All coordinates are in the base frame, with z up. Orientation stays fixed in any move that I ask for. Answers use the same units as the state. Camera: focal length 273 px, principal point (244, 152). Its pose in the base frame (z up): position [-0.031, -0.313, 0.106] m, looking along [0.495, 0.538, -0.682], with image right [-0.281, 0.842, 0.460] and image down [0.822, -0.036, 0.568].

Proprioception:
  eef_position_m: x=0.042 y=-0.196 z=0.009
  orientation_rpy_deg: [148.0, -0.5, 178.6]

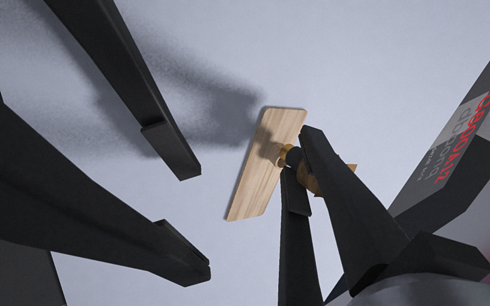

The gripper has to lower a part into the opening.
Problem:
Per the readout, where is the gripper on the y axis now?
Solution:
-0.196 m

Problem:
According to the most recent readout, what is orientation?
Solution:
[148.0, -0.5, 178.6]

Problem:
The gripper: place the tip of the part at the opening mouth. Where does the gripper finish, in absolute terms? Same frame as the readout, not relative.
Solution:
x=0.051 y=-0.192 z=0.008
